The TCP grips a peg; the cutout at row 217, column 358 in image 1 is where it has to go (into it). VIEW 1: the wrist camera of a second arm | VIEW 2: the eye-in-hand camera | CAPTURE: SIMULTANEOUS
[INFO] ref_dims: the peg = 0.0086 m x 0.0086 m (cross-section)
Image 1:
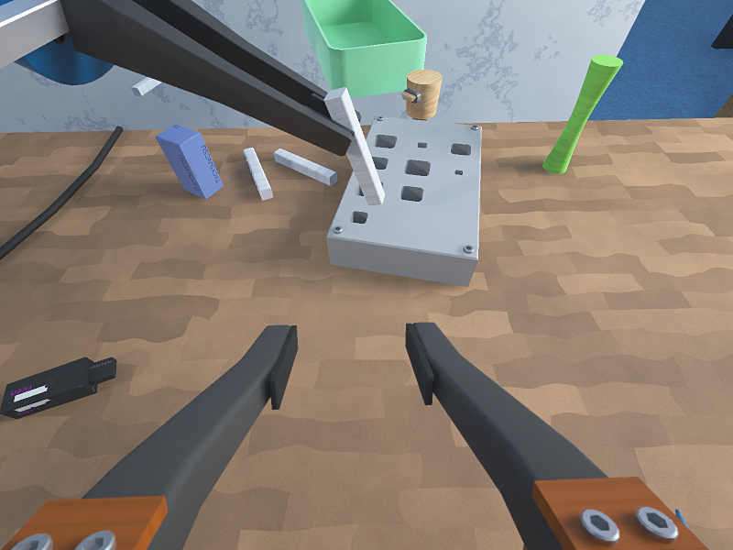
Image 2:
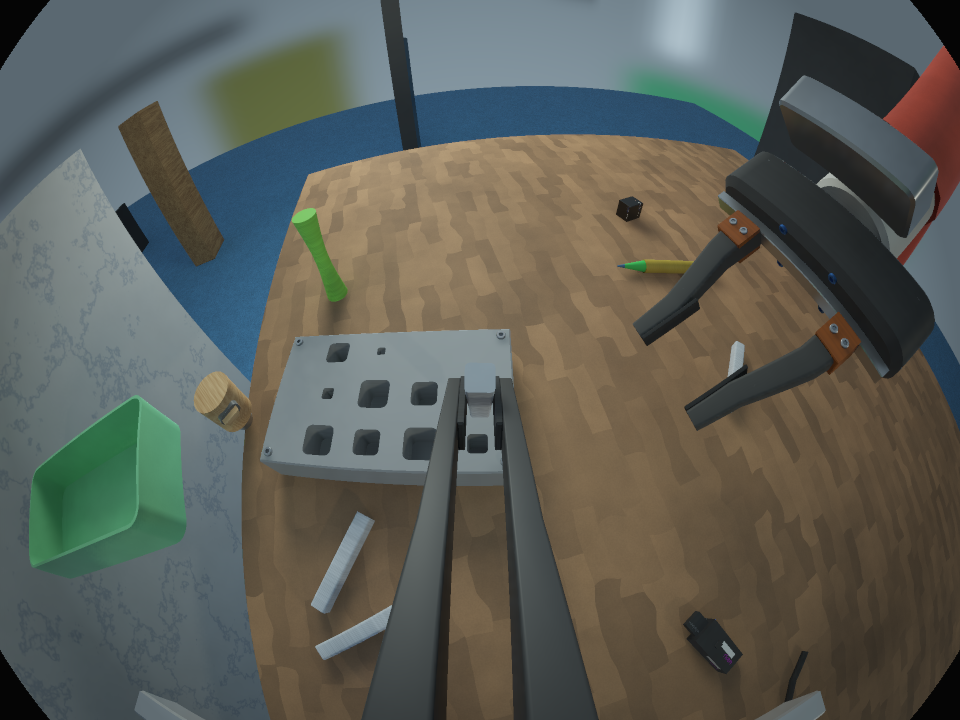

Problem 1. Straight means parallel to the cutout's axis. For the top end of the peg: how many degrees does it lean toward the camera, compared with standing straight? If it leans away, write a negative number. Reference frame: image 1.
-2°
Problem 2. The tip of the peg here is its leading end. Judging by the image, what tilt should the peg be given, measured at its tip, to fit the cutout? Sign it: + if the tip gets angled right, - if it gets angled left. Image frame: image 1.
-18°
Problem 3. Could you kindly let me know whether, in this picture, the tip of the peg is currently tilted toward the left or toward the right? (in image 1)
The tip is tilted toward the right.
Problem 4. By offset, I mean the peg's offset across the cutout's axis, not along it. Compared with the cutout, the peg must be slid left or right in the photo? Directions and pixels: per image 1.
Left
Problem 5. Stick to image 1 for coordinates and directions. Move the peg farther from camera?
Yes
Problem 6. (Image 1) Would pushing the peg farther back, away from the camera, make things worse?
No
